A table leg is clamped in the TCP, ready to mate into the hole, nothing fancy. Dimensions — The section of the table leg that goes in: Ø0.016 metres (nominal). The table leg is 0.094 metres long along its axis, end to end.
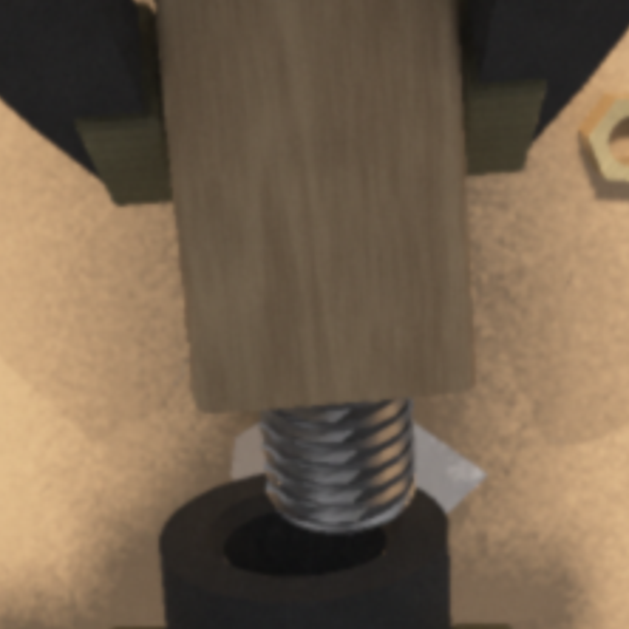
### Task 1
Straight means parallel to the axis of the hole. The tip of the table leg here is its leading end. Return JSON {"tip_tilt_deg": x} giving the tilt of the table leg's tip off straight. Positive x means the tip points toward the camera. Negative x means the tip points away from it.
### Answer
{"tip_tilt_deg": -15}

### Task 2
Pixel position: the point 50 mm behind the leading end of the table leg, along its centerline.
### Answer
(309, 46)

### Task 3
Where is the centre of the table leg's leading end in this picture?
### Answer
(342, 487)

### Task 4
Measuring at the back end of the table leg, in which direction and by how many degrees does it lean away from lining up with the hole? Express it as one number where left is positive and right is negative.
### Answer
+2°

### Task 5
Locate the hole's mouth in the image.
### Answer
(304, 528)

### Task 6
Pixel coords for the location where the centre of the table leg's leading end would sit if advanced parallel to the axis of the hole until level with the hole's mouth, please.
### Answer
(344, 536)

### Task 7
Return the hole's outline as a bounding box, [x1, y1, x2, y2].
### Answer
[222, 492, 386, 568]

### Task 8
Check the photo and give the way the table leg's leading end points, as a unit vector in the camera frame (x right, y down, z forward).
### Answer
[0.04, 0.85, 0.52]

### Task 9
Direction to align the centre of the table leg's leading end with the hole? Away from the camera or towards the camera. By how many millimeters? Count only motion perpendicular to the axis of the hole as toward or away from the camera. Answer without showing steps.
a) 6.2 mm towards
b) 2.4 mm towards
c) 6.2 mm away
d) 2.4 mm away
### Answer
d

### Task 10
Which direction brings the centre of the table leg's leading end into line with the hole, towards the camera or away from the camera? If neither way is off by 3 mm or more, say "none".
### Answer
none

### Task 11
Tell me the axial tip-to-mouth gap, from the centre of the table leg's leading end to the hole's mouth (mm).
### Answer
5.7 mm

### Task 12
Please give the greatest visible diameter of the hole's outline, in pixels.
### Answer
164 px

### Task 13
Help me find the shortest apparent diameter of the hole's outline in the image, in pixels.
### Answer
75 px
